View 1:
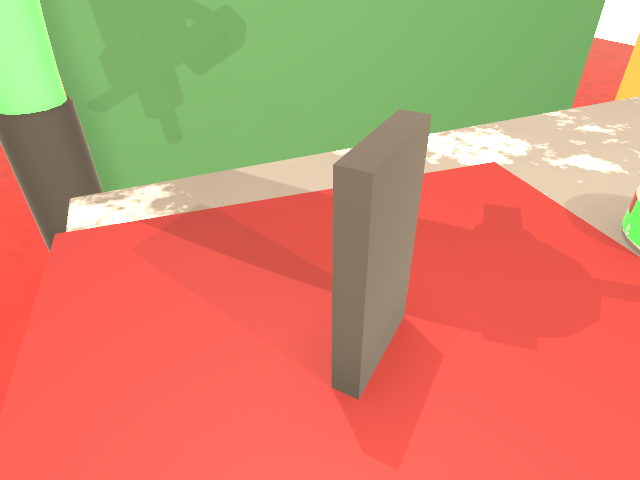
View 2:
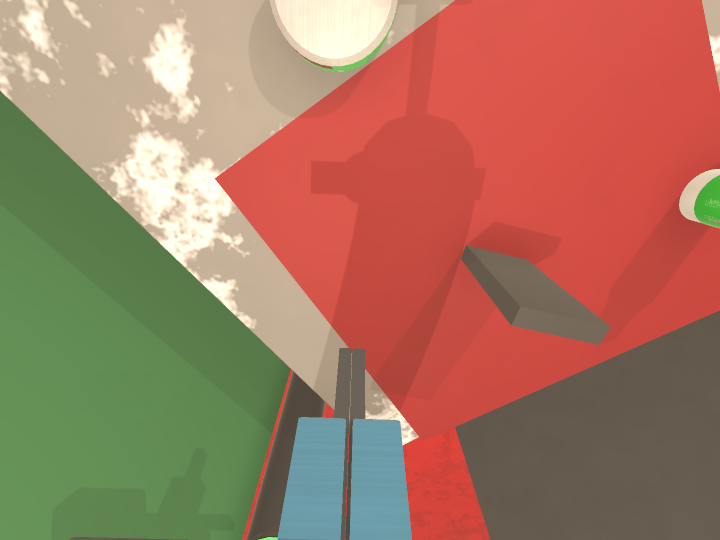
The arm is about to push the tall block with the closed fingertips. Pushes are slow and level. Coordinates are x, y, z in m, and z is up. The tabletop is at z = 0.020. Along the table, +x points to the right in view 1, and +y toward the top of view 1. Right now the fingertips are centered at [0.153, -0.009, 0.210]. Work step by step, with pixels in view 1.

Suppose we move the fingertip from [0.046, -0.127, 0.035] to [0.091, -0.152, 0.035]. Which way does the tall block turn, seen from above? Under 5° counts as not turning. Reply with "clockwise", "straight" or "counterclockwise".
Center of mass: [378, 260]
Path: [286, 324] to [378, 361]
Looking along the push, its line passes 0.018 m right of the center of mass.
Pushing on the right turns it counterclockwise.
Answer: counterclockwise
